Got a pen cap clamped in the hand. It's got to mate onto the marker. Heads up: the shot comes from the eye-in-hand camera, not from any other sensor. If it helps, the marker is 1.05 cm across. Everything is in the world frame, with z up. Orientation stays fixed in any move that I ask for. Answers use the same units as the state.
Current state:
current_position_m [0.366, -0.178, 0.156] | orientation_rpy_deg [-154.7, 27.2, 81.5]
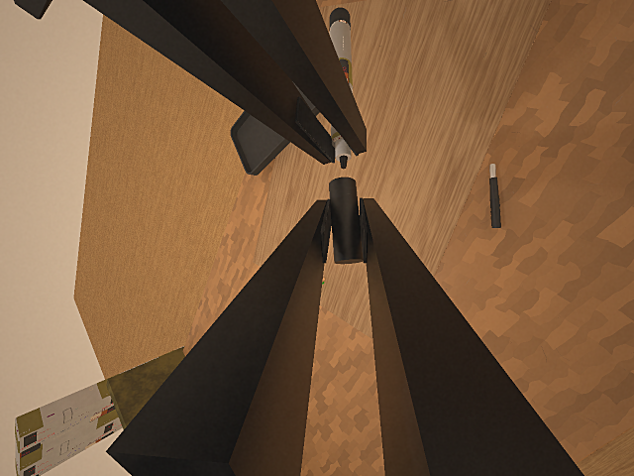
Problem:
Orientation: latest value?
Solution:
[-154.7, 27.2, 81.5]
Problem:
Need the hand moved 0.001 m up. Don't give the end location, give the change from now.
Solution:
[0.000, 0.000, 0.001]
